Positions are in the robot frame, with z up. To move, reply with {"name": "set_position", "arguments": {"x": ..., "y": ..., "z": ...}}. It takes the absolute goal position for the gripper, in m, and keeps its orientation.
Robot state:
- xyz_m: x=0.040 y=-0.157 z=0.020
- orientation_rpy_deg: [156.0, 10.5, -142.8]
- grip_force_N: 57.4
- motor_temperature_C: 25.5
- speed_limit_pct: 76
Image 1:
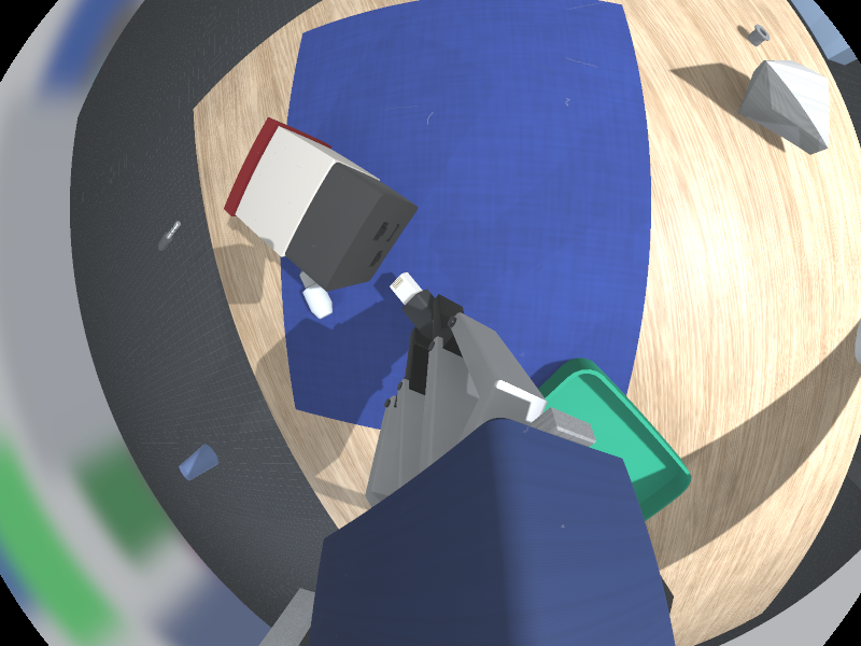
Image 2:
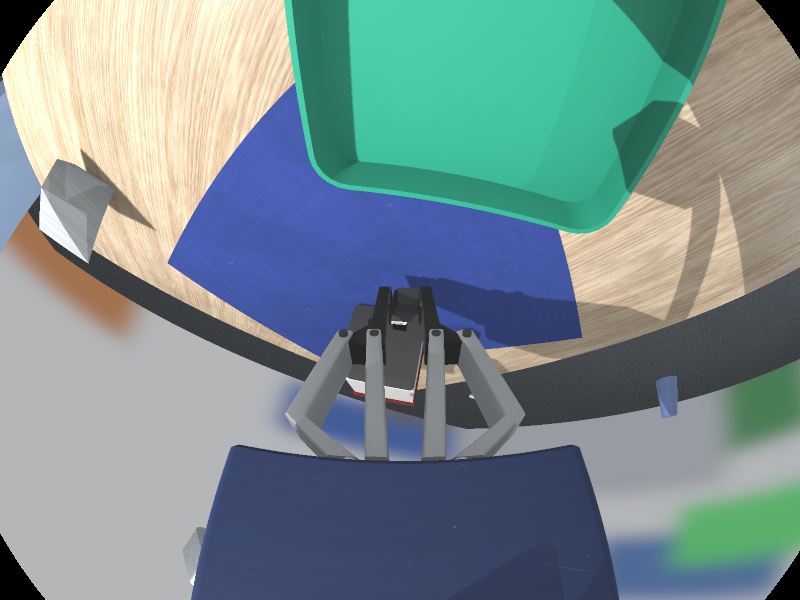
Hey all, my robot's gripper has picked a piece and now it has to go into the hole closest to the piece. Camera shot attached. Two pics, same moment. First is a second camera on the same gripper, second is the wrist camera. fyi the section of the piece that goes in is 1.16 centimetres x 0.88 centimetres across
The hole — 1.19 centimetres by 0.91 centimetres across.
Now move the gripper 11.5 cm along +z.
{"name": "set_position", "arguments": {"x": 0.040, "y": -0.157, "z": 0.135}}
